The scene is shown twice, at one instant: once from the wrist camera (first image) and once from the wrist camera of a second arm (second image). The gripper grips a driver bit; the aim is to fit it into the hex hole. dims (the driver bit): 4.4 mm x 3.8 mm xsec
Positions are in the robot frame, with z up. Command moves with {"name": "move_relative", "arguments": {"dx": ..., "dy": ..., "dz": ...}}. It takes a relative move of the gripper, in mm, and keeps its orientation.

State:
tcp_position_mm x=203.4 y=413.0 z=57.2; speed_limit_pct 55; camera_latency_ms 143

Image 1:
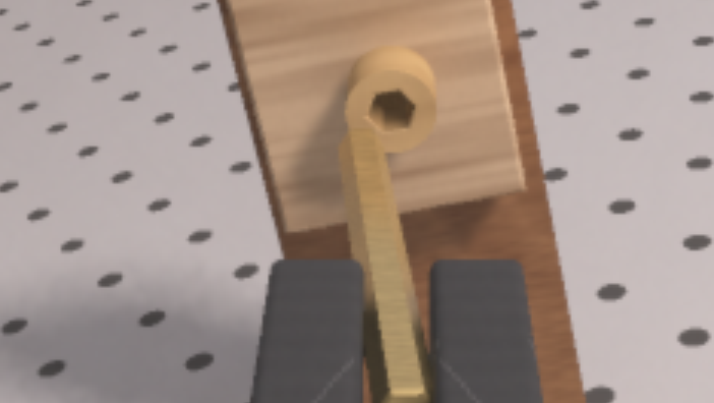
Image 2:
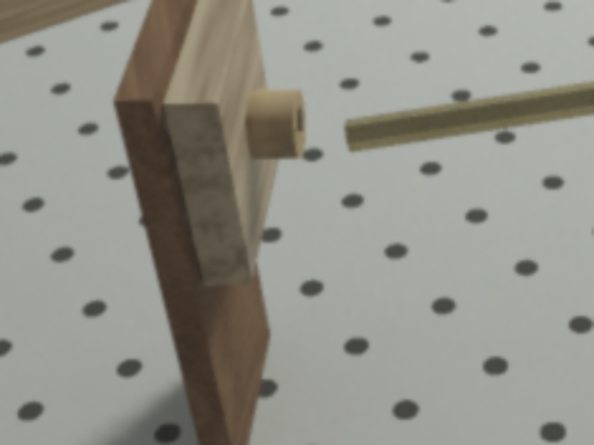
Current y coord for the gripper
413.0 mm
